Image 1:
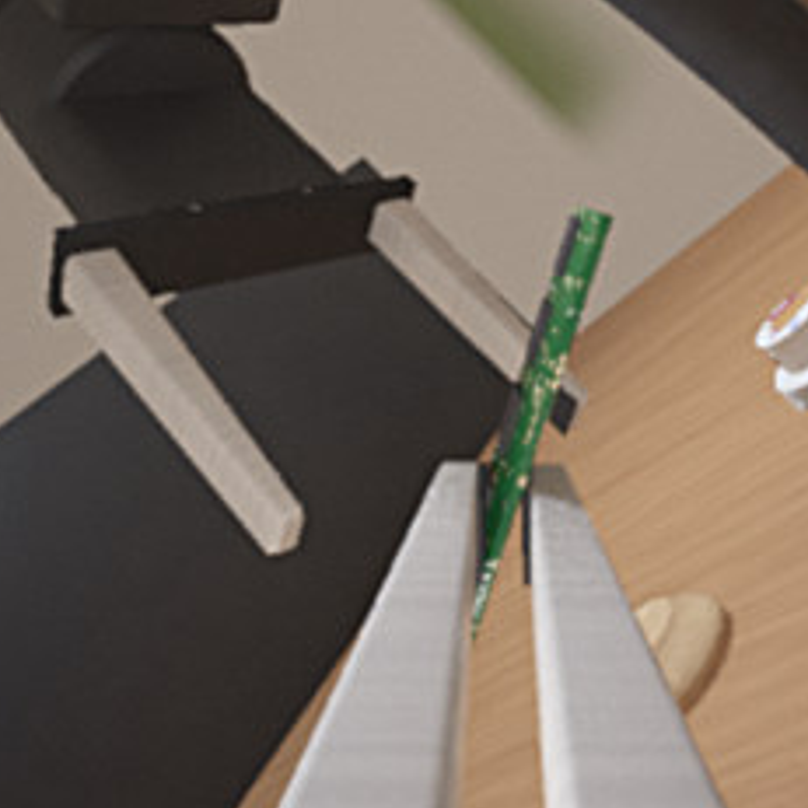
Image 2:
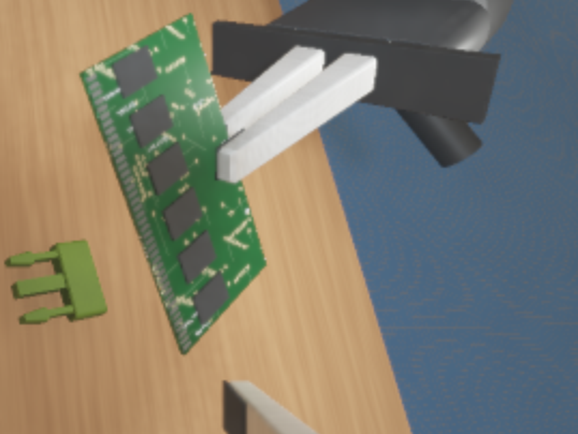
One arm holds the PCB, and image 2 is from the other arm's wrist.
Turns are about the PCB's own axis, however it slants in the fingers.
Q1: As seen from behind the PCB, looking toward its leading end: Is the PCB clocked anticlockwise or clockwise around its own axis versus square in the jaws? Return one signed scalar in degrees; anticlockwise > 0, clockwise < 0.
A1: -18
